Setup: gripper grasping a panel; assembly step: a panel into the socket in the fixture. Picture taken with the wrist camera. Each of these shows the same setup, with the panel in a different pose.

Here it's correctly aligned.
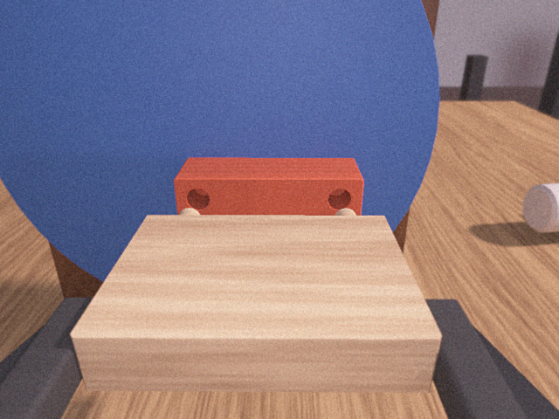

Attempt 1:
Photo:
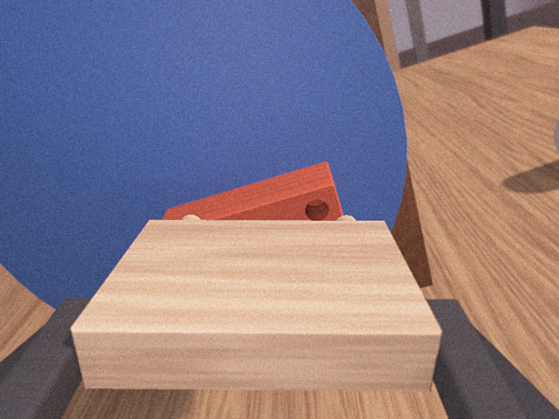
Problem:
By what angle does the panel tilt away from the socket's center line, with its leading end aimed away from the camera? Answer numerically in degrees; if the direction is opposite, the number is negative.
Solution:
+3

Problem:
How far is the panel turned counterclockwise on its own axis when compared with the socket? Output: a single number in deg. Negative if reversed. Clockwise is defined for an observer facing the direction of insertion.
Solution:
-18

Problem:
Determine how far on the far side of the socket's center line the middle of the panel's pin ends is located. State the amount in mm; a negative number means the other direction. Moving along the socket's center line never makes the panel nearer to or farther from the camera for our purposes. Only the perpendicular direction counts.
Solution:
-5.7
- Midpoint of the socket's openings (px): (247, 231)
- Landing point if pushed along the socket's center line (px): (269, 216)

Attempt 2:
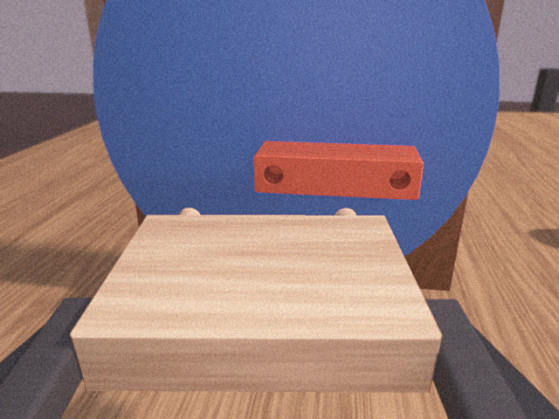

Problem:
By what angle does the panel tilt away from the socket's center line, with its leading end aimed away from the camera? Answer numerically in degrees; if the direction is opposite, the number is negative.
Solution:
0

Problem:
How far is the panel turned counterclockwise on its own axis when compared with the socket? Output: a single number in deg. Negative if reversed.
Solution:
0

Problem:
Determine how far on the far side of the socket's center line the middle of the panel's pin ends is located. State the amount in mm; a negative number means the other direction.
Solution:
+4.2
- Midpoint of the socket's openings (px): (335, 177)
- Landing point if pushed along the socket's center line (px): (283, 177)

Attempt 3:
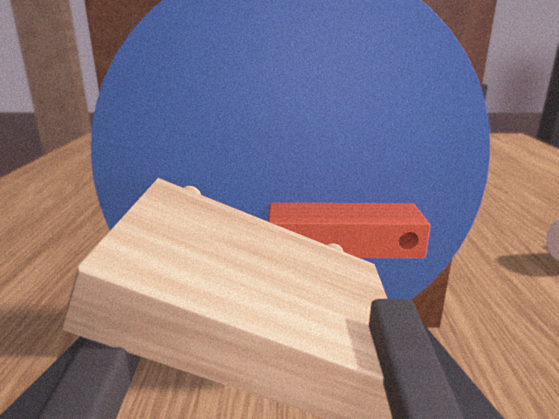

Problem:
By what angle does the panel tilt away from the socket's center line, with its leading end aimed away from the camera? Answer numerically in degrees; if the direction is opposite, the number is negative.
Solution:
0

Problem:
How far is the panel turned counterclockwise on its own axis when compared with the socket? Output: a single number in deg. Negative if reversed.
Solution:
-23

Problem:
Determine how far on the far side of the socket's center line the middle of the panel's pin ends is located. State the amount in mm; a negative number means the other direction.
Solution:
-22.4
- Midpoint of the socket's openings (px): (347, 241)
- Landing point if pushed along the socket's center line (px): (266, 192)

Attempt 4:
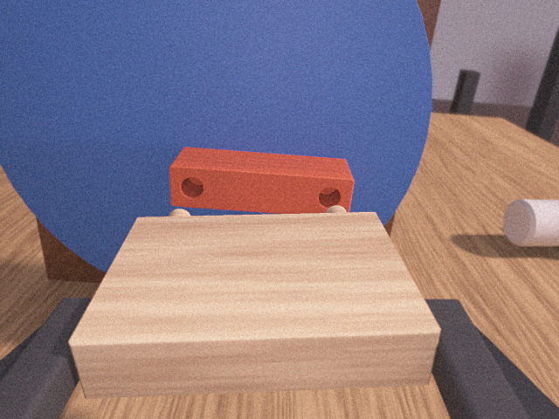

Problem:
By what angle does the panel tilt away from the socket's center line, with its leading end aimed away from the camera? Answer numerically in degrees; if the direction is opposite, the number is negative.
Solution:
0

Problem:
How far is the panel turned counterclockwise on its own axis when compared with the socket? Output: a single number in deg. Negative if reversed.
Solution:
+4

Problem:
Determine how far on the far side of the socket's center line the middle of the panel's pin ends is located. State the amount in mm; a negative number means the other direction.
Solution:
+0.1
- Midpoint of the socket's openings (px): (261, 193)
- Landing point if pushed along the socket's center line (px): (261, 193)

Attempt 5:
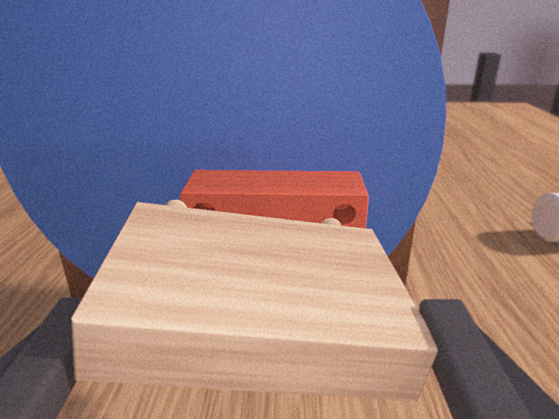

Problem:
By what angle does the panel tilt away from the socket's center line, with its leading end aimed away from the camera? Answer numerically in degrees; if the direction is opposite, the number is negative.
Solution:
+2

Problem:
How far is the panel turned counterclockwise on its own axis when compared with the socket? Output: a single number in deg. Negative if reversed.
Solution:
-10

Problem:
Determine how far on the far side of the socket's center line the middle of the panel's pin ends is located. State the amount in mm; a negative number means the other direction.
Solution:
-3.4
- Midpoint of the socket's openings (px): (273, 214)
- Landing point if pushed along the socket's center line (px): (257, 201)

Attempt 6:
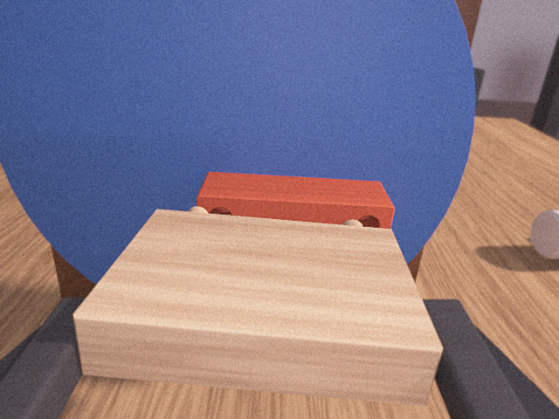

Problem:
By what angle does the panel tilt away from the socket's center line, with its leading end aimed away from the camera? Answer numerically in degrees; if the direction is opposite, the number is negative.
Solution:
+2

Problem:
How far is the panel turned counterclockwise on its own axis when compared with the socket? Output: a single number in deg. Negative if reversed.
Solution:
-1

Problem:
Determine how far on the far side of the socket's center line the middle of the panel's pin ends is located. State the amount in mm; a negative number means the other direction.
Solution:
-2.3
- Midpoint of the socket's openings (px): (294, 222)
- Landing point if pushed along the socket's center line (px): (275, 215)

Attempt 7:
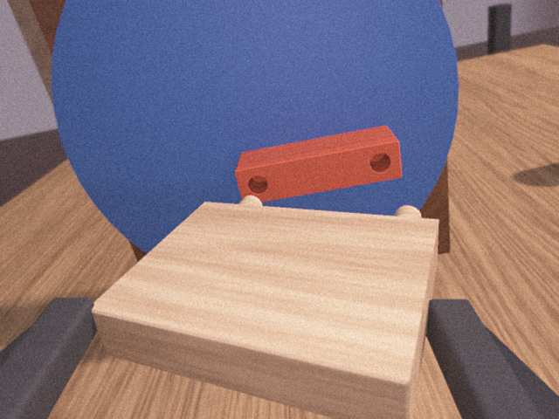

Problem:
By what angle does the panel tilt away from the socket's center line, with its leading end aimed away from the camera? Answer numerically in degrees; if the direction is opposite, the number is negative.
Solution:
-1

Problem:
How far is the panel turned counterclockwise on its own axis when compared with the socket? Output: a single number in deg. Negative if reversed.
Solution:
-4

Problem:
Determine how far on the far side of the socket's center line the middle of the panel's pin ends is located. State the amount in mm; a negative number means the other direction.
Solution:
-4.3
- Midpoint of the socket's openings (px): (318, 174)
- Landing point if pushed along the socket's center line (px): (317, 162)
